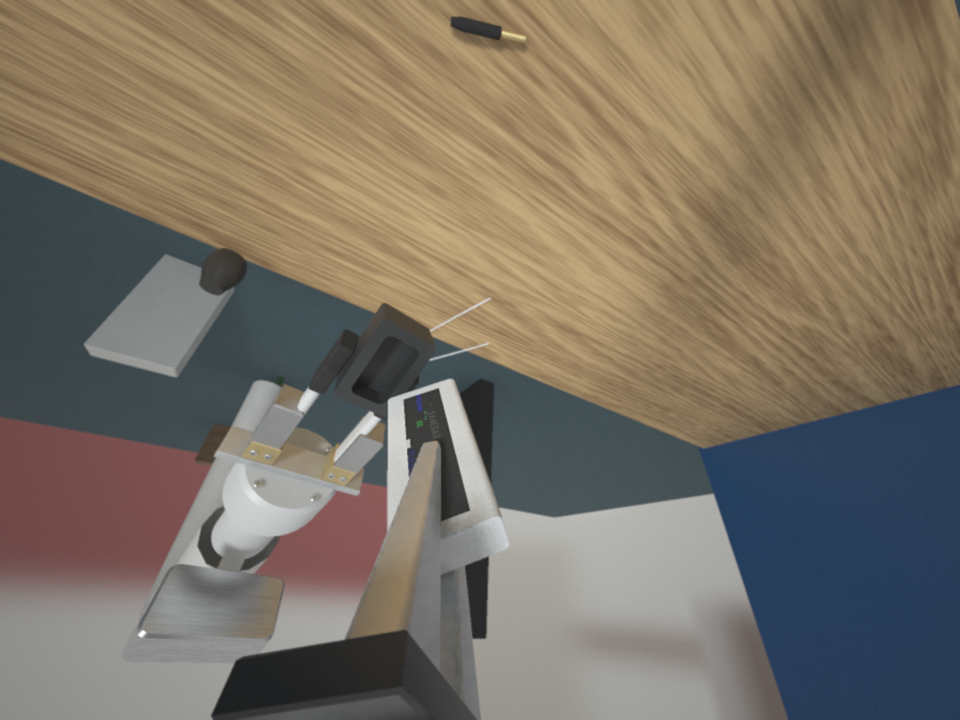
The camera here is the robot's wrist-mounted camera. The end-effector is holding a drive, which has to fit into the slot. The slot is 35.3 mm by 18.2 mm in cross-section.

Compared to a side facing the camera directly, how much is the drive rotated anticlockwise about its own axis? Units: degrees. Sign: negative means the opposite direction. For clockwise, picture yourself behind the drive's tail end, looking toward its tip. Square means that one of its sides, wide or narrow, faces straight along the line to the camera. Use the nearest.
+9
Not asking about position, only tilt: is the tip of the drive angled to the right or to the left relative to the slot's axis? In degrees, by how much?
right, 1°
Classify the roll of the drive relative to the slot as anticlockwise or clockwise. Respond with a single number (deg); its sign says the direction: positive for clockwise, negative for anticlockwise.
+39
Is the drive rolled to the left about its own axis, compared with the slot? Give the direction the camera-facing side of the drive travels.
no
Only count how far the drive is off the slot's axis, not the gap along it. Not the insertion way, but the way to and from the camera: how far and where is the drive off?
13.8 mm too far from the camera
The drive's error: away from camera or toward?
Away from the camera.
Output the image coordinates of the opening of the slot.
(385, 371)
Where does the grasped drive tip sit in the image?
(425, 401)
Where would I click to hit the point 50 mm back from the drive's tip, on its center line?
(439, 478)
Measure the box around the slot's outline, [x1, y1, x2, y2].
[348, 333, 421, 406]
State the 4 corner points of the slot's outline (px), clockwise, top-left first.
(388, 333), (421, 352), (382, 406), (348, 391)
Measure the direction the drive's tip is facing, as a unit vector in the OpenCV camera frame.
[-0.24, -0.44, 0.86]
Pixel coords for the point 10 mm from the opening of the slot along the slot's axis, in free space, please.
(385, 382)
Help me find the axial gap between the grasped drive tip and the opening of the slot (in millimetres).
9.2 mm
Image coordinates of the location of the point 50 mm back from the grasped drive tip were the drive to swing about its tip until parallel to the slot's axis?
(441, 479)
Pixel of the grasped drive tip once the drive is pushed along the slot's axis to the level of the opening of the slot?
(423, 390)
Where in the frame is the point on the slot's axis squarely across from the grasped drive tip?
(385, 381)
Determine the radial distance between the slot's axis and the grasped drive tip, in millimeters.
21.8 mm
